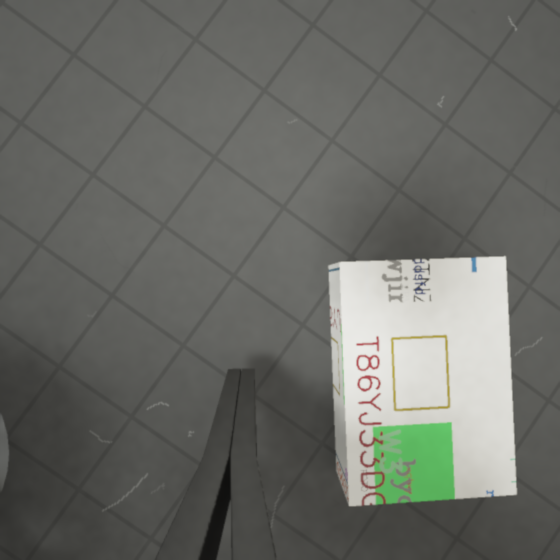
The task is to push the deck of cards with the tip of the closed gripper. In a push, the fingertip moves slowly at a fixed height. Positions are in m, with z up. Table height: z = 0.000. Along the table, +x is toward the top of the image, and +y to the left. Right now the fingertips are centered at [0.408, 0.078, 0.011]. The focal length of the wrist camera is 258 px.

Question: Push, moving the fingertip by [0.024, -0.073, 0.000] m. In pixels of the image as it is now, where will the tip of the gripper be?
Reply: [445, 313]

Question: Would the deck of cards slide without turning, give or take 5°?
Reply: No.

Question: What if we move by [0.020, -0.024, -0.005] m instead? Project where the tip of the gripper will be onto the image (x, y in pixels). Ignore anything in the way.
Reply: [307, 323]

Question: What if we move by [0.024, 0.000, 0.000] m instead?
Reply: [242, 314]

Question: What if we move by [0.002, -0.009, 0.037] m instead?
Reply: [266, 440]

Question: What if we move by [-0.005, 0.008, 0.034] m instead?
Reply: [187, 466]
